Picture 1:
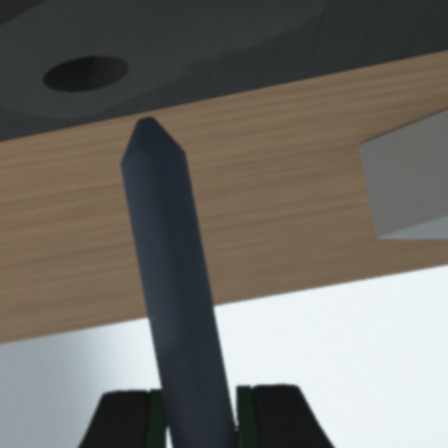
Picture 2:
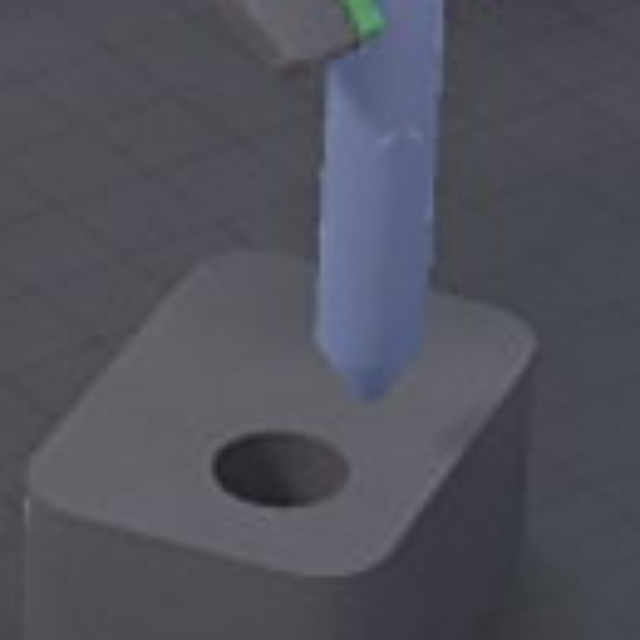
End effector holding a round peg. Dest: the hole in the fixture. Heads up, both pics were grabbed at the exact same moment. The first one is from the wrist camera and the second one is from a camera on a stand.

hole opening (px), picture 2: [280, 469]
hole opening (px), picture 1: [86, 74]
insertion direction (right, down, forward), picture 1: [-0.18, -0.98, 0.04]
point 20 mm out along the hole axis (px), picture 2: [290, 253]
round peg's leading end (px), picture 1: [145, 120]
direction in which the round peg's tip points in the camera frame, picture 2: [-0.04, 0.89, 0.46]
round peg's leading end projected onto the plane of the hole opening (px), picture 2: [364, 460]
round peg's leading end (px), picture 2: [367, 393]
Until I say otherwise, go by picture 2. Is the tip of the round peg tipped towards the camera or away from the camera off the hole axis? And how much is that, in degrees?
0 deg
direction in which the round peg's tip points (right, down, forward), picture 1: [-0.18, -0.98, 0.04]
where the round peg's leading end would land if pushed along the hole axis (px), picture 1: [137, 72]
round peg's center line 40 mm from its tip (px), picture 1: [202, 426]
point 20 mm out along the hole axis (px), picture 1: [114, 229]
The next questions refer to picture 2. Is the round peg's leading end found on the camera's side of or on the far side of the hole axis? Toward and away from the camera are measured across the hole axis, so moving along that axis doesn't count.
far side
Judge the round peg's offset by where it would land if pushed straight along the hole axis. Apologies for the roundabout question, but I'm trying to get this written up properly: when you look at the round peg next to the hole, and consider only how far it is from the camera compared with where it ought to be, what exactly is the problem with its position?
It's too far from the camera
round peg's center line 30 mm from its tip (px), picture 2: [384, 62]
